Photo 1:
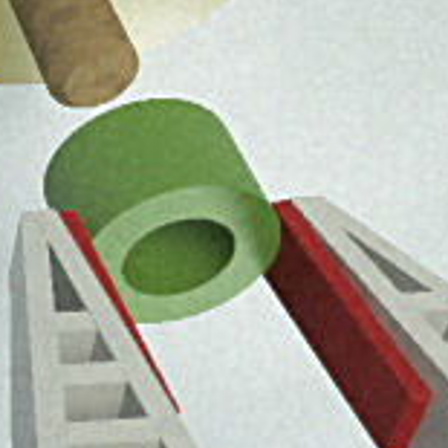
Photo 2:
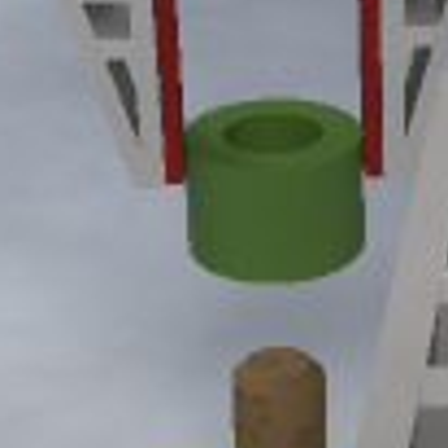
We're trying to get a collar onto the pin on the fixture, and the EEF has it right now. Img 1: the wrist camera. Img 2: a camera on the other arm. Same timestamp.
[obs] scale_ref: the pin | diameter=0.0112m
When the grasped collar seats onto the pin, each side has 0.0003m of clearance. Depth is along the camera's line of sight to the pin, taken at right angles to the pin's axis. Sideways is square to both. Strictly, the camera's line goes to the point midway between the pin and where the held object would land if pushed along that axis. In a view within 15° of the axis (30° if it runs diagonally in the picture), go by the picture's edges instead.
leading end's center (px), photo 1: [135, 167]
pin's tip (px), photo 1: [97, 82]
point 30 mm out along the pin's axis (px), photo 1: [183, 263]
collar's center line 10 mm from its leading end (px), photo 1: [165, 230]
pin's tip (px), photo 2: [278, 361]
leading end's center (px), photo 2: [276, 245]
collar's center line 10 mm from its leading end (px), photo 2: [274, 166]
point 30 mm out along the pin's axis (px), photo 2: [270, 126]
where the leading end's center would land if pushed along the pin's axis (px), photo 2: [280, 361]
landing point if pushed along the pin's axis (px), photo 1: [94, 83]
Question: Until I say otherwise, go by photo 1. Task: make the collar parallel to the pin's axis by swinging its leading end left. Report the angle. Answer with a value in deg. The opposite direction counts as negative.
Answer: -0.1
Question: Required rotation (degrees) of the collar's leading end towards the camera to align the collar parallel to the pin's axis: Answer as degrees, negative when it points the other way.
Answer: 0.1
